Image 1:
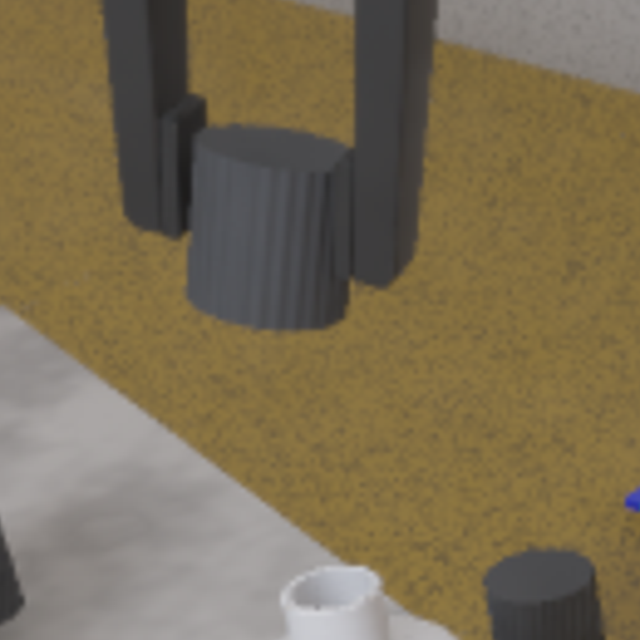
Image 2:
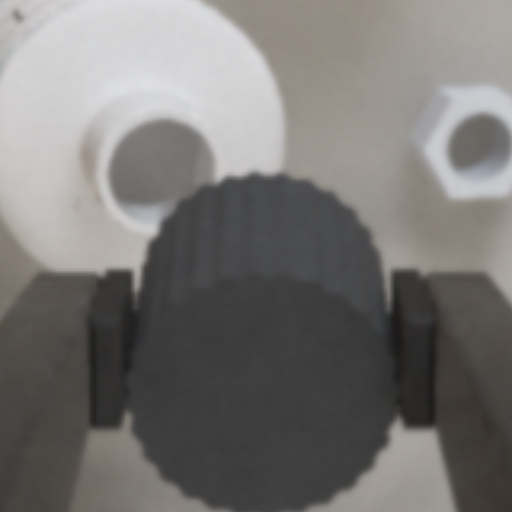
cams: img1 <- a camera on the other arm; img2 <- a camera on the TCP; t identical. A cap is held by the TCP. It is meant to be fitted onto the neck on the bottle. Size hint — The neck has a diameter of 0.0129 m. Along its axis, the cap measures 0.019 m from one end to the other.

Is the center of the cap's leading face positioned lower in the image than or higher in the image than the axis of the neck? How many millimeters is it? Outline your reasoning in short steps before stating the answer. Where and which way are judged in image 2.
Leading end at (262, 285), neck at (162, 173)
Gap along the axis ≈ 39.2 mm
Pushed straight on, it lands at (163, 173)
Its miss has a component of 0.3 px down in the image
Scale that way ≈ 10.26 px/mm
Offset = 0.3 / 10.26 = 0.0 mm
=> 0.0 mm
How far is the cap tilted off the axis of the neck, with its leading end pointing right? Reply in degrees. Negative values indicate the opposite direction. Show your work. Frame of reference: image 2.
Leading end at (262, 285)
10 mm back along its center line: (262, 342)
If it were straight, that would be at (295, 322)
The difference has a component of 31.8 px left
At about 13.45 px/mm, that's 31.8 / 13.45 = 2.4 mm
Its rear end leans asin(2.4 / 10) = 14° that way, so its leading end points right
=> 14
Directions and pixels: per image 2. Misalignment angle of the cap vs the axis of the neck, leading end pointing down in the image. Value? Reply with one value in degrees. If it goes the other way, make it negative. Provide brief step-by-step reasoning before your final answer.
Leading end at (262, 285)
10 mm back along its center line: (262, 342)
If it were straight, that would be at (295, 322)
The difference has a component of 18.4 px down in the image
At about 13.23 px/mm, that's 18.4 / 13.23 = 1.4 mm
Its rear end leans asin(1.4 / 10) = 8° that way, so its leading end points up in the image
=> -8
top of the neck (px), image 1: (330, 588)
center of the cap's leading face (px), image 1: (267, 303)
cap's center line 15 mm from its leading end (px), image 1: (276, 180)
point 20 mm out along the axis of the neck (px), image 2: (207, 224)
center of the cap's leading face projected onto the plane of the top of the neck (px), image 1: (330, 588)
